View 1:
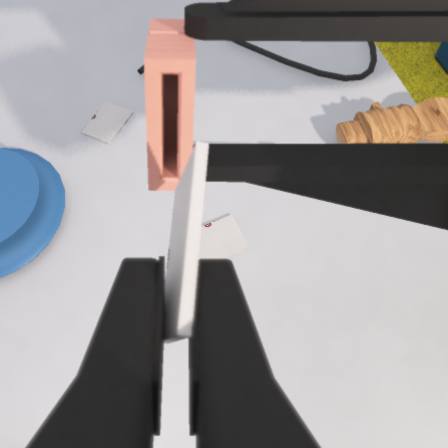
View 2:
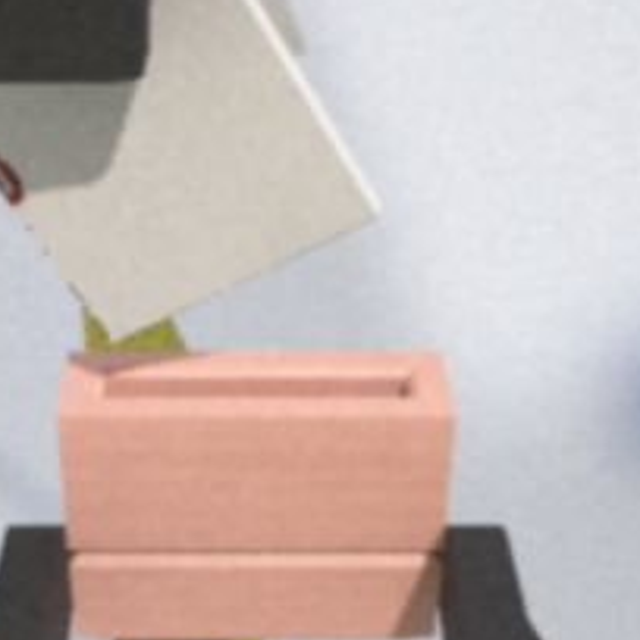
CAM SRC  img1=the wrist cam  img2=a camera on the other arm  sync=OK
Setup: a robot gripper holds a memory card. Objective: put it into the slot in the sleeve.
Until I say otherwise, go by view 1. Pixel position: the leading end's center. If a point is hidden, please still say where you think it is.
(190, 168)
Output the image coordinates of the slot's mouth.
(169, 131)
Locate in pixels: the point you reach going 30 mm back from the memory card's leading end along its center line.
(173, 328)
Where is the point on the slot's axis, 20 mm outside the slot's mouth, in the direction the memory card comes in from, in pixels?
(167, 188)
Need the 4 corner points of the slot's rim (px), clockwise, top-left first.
(161, 75), (178, 75), (177, 179), (162, 179)
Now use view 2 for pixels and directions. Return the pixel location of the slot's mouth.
(255, 382)
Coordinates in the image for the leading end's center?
(242, 277)
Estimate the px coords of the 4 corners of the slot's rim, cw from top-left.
(104, 371), (407, 371), (410, 393), (100, 393)
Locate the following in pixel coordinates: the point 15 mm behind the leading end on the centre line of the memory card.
(130, 112)
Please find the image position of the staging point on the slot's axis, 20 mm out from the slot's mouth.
(255, 158)
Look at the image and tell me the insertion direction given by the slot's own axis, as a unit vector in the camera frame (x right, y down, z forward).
[0.00, 0.84, 0.55]
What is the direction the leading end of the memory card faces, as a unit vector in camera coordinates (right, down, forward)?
[0.53, 0.76, 0.39]
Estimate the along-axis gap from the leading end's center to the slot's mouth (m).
0.012 m
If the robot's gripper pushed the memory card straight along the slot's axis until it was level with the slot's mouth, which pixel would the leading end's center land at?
(243, 410)
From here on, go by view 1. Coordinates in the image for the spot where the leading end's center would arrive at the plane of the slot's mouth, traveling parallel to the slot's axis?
(189, 135)
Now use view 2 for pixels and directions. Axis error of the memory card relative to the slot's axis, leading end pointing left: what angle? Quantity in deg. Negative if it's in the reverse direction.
-32
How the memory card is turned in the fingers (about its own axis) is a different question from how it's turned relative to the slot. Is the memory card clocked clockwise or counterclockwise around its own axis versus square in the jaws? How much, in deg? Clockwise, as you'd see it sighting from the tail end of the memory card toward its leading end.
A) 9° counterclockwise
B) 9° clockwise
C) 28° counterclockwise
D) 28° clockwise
B
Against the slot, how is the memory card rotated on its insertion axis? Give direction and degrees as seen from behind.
Clockwise 10°
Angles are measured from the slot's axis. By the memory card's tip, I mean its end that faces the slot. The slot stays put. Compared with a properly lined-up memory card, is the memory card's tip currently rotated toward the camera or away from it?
The tip is rotated 6° toward the camera.
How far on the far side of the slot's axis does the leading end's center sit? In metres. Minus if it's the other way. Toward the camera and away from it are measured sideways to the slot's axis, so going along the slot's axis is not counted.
-0.004
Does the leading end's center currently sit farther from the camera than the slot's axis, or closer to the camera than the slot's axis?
closer
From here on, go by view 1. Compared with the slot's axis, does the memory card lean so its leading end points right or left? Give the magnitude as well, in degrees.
right, 5°
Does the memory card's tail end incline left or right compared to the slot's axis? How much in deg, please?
left, 5°
